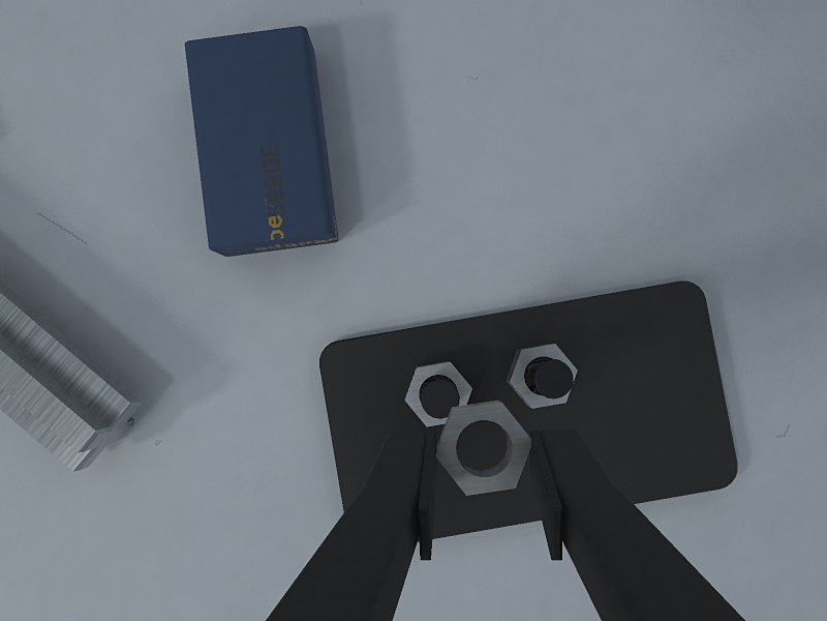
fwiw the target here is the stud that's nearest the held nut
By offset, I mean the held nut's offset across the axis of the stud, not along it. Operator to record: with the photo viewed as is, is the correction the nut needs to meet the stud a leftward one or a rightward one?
Leftward

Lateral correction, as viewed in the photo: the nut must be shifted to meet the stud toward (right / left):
Left

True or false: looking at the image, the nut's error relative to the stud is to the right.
True

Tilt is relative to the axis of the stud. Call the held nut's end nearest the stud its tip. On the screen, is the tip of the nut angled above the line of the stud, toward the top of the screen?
No

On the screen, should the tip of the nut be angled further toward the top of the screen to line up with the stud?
Yes

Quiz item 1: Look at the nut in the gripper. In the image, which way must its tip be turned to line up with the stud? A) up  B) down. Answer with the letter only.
A

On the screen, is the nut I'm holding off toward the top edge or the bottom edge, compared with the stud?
bottom
